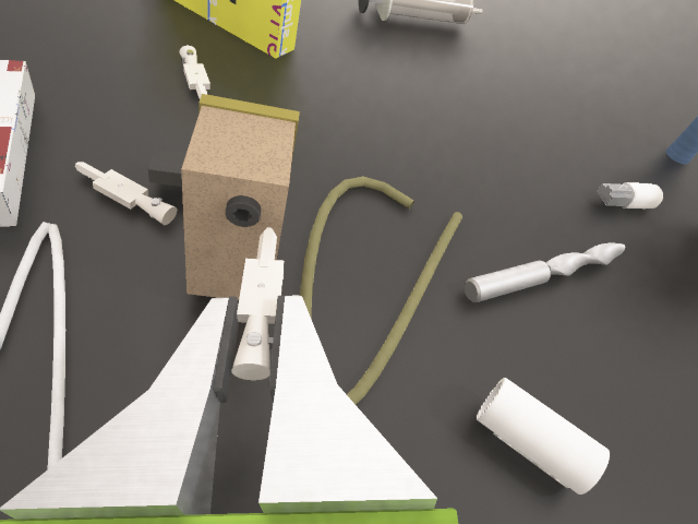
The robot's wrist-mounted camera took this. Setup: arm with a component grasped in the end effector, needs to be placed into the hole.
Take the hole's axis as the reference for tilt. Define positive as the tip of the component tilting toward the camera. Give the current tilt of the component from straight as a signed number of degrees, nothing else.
-2
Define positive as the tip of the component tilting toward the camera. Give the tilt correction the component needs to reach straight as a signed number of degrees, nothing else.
2
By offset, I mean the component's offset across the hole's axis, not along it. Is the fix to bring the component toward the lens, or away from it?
Toward the lens, 3.3 mm.
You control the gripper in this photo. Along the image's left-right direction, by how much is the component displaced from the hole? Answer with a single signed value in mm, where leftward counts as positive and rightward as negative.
-8.6 mm
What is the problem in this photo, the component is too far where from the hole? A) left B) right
B
